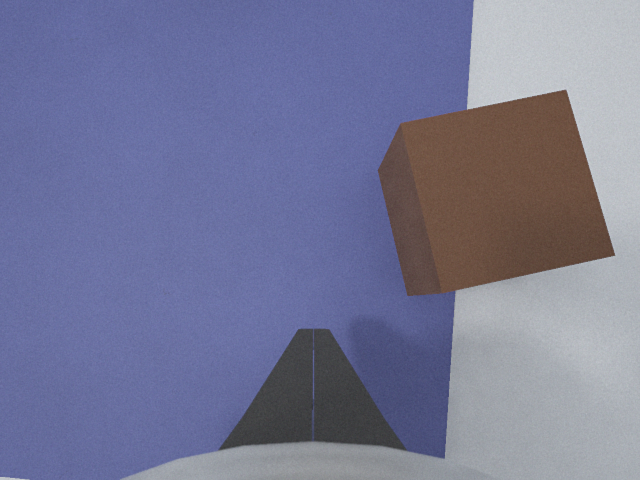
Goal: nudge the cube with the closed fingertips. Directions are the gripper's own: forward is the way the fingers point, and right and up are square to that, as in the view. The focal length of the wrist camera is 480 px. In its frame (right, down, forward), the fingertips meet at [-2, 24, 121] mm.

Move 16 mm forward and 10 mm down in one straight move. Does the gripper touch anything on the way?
No

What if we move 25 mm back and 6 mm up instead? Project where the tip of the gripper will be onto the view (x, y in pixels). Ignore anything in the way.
[313, 382]

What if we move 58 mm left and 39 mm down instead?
[108, 447]
